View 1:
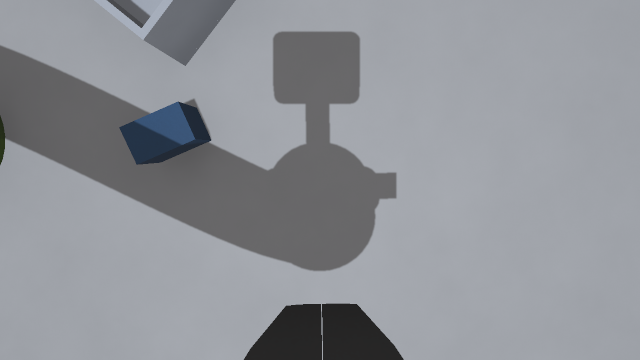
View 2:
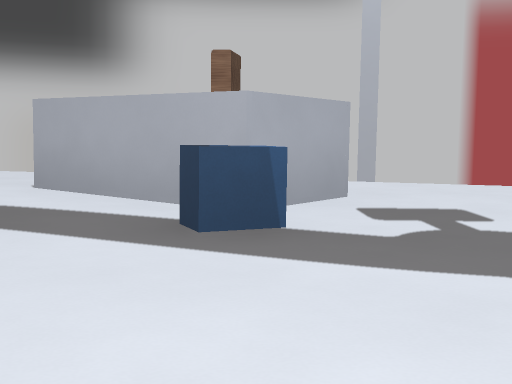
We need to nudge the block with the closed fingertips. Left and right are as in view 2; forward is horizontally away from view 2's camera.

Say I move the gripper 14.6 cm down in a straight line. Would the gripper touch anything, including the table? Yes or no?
No
